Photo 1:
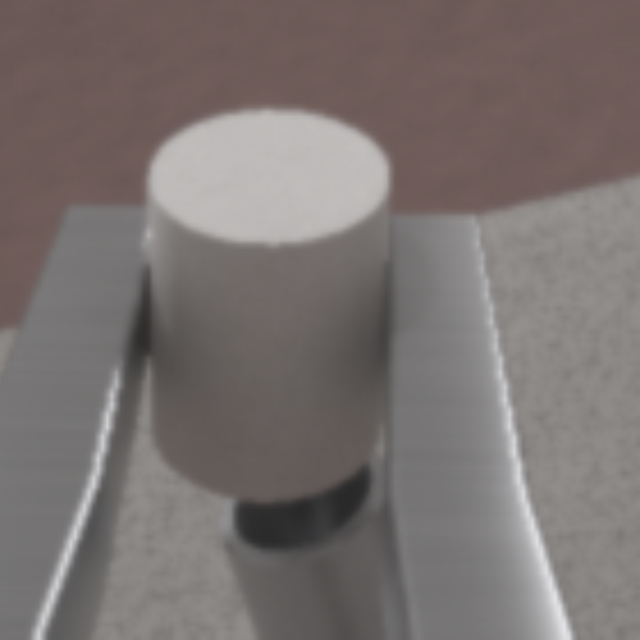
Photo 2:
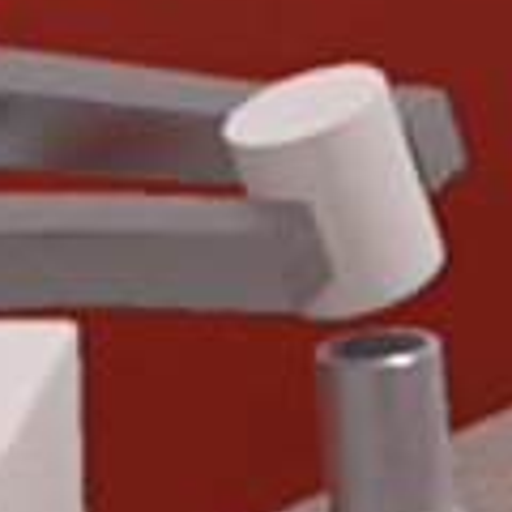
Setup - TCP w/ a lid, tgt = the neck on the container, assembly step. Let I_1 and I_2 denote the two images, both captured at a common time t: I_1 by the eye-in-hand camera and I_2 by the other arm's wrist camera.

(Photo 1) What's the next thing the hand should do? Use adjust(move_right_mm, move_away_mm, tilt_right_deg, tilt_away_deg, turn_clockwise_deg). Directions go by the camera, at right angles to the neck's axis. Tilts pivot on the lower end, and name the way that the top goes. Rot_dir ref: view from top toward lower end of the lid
adjust(0.6, 0.8, -17, 7, 0)
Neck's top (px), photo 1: [302, 496]
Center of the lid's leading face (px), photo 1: [266, 422]
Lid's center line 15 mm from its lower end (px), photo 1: [269, 247]
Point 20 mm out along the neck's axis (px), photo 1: [223, 272]
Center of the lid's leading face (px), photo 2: [365, 276]
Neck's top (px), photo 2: [376, 345]
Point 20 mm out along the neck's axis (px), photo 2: [359, 165]
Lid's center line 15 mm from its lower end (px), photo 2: [322, 156]
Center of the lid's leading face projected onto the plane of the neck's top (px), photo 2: [372, 344]
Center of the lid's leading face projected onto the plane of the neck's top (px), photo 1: [296, 505]
